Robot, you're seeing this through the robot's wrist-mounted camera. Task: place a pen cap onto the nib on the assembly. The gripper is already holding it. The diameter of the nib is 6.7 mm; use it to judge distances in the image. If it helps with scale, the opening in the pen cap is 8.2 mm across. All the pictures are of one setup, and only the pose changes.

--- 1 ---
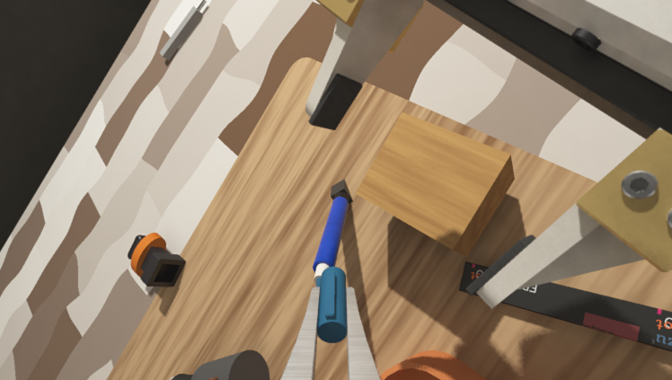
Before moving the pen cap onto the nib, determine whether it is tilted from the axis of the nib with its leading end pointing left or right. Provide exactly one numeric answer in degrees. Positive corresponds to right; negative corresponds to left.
-7

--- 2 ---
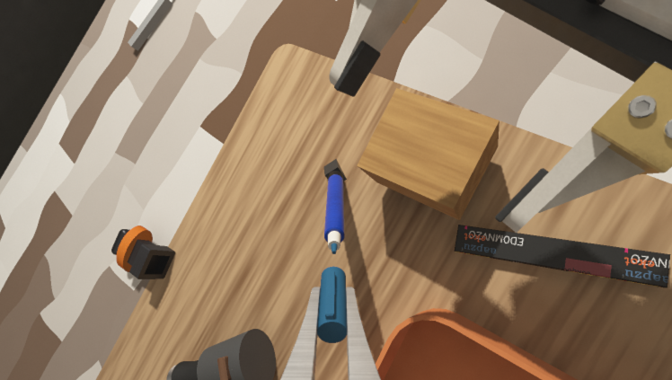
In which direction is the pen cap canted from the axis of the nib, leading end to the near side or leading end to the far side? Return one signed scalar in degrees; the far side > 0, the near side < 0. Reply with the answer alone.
0
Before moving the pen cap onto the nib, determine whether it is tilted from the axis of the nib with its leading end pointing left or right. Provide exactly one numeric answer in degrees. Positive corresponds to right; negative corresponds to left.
0

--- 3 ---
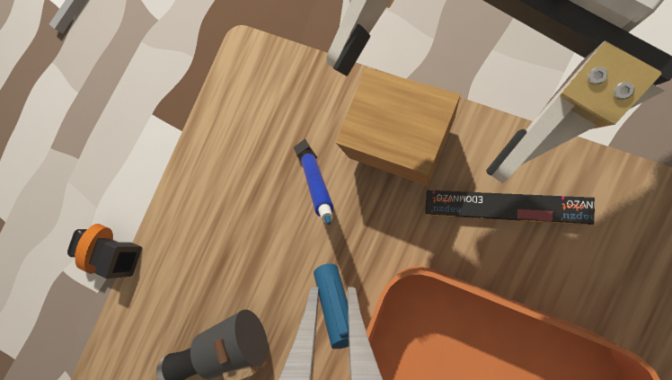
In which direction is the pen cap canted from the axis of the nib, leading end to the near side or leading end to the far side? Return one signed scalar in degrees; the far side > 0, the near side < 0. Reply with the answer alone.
-21

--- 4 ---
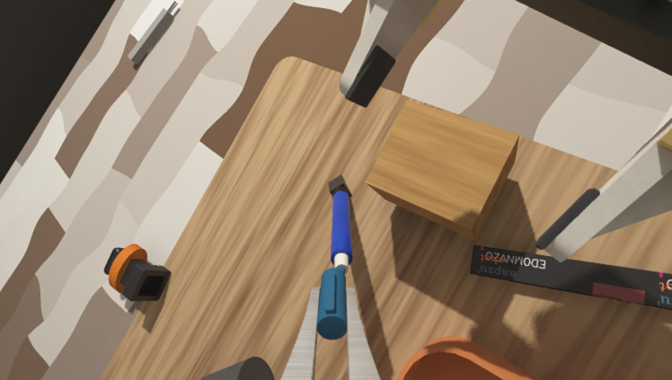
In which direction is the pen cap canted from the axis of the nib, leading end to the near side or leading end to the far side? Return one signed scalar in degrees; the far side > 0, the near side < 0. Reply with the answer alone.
+3
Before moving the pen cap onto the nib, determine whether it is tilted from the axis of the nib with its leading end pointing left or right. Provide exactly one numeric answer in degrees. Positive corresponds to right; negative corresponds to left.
0

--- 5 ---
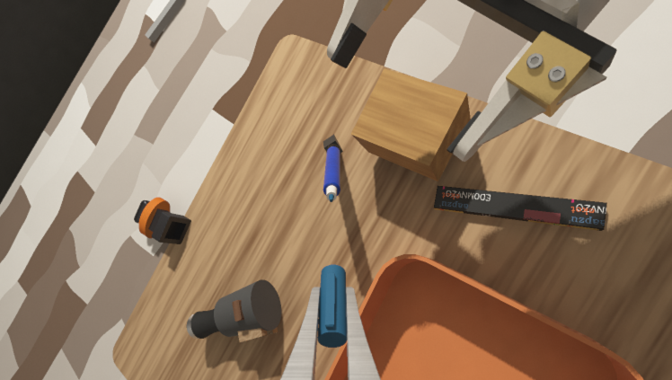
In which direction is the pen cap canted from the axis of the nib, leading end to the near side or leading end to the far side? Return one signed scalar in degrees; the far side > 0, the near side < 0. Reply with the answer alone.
-11
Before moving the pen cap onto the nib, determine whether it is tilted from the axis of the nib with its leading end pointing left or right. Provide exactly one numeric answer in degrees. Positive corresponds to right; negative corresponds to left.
-1
